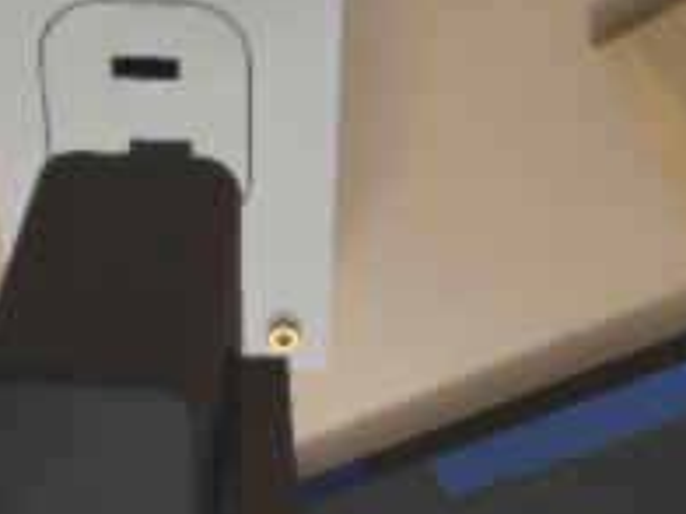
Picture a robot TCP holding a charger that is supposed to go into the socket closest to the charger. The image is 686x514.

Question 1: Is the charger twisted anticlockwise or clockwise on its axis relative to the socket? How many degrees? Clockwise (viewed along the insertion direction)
0°

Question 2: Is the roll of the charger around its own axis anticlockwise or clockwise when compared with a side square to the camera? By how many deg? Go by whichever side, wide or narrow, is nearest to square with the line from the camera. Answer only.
13° anticlockwise

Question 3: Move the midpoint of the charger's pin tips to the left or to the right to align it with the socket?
Left

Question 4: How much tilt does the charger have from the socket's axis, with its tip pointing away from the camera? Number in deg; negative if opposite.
-1

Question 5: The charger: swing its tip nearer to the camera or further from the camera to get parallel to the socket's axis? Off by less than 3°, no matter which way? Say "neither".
neither

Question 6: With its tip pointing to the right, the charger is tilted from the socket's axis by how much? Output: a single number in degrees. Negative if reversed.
2
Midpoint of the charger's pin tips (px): (165, 198)
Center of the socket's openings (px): (147, 120)

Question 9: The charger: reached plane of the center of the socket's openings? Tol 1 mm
No
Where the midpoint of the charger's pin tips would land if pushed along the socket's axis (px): (177, 121)
